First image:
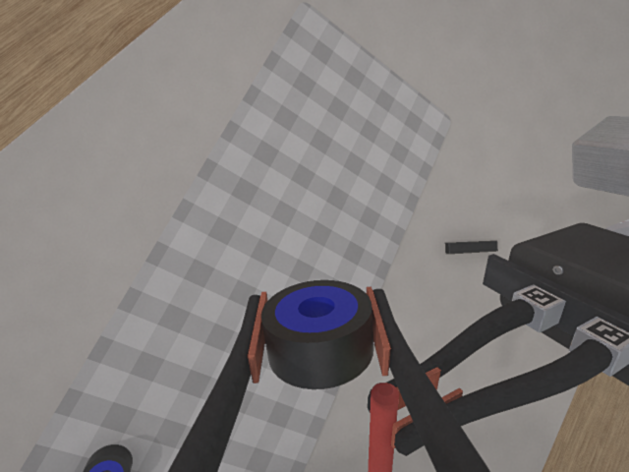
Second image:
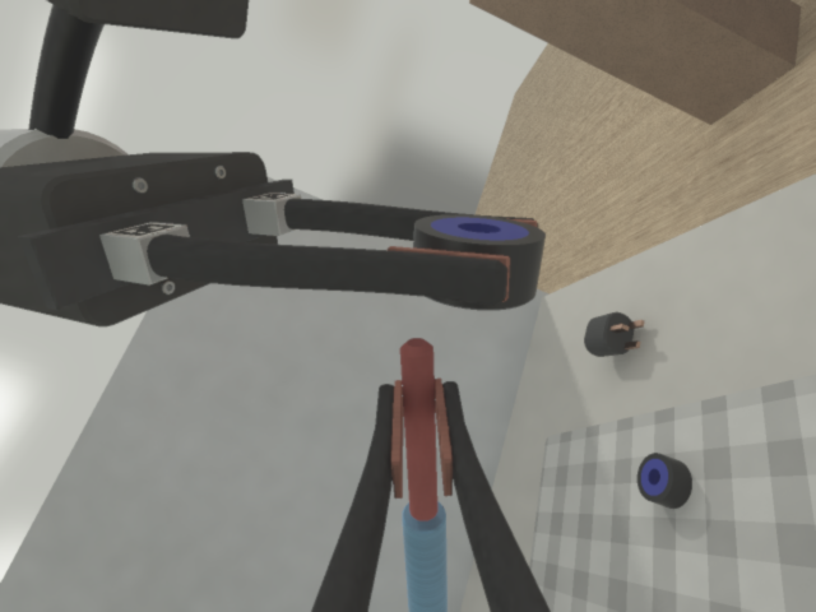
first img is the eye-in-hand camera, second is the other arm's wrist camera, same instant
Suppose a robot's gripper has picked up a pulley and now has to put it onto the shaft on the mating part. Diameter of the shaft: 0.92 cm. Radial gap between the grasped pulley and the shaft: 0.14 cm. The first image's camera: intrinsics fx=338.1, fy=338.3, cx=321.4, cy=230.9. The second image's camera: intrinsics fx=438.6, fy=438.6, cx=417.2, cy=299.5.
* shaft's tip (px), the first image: (385, 389)
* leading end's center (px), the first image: (321, 350)
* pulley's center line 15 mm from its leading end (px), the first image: (317, 313)
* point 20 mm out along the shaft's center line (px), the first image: (388, 342)
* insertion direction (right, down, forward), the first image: [0.03, 0.91, 0.42]
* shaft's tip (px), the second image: (416, 342)
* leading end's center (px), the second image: (472, 286)
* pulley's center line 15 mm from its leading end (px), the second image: (478, 236)
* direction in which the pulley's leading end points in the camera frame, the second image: [-0.06, 0.92, 0.38]
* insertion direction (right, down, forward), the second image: [0.04, 0.92, 0.39]
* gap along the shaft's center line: 9.4 mm
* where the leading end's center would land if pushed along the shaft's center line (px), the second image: (472, 316)
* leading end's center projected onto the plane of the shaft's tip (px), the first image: (321, 370)
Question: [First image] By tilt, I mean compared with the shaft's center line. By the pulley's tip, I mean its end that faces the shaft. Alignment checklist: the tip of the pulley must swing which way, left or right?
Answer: left
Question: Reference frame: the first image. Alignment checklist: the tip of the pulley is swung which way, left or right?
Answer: right
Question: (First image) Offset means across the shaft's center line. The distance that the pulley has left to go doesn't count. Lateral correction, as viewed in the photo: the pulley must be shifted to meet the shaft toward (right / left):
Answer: Right
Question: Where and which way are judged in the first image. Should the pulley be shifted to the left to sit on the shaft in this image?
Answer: No
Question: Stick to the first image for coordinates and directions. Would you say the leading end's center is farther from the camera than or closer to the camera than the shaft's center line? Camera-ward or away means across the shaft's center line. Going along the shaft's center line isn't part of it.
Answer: farther
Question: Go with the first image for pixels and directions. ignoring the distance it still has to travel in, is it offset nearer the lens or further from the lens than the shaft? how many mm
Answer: further from the lens, 6.6 mm
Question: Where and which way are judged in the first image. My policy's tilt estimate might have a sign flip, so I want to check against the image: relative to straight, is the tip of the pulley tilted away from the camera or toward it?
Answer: The tip is tilted toward the camera.
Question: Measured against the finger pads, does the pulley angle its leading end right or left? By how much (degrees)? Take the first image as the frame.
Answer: right, 3°
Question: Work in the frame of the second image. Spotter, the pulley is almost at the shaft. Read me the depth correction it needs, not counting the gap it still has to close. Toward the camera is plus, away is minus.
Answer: +16.1 mm
